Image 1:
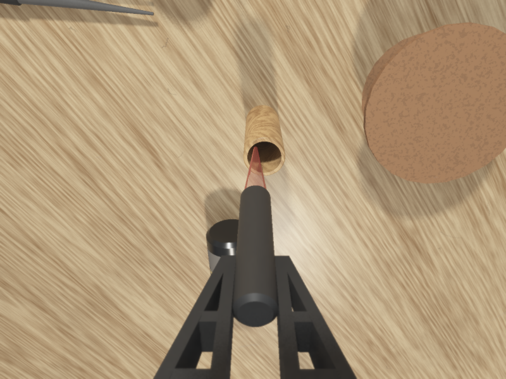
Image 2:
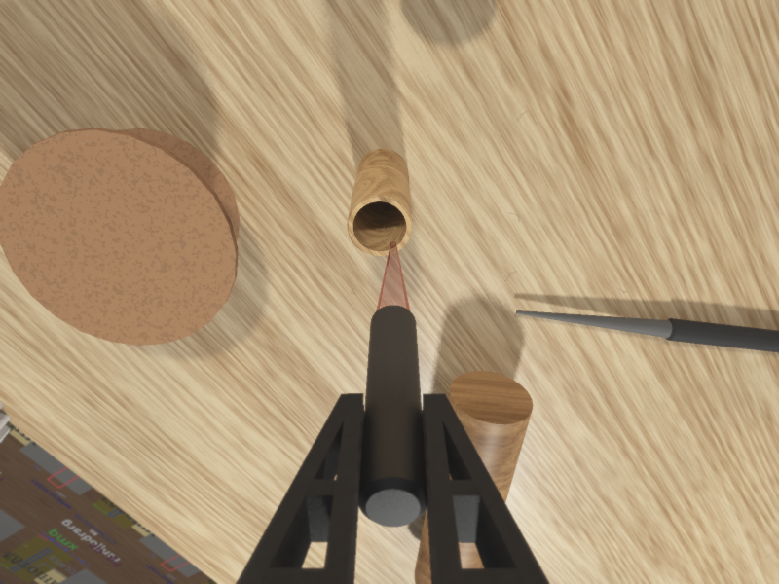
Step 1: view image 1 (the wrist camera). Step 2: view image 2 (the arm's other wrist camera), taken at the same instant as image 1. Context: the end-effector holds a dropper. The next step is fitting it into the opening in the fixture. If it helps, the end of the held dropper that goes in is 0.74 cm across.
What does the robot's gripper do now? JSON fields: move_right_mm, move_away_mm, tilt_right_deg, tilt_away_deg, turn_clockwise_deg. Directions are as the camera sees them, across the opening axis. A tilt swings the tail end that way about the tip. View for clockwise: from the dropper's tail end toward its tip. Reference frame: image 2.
{"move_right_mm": -3.5, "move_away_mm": -4.0, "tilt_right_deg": 0, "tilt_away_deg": 0, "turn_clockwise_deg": 0}
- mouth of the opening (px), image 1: (264, 157)
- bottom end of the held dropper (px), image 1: (255, 148)
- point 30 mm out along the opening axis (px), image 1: (266, 195)
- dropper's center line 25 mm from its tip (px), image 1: (255, 178)
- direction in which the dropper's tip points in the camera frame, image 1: [0.00, -0.47, 0.88]
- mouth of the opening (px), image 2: (379, 227)
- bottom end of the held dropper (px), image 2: (393, 244)
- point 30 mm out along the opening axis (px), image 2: (376, 283)
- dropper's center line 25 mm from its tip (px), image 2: (393, 291)
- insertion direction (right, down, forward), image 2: [0.00, -0.47, 0.88]
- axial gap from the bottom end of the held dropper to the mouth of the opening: 1 mm
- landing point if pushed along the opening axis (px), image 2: (393, 242)
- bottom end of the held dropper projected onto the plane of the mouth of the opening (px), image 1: (255, 147)
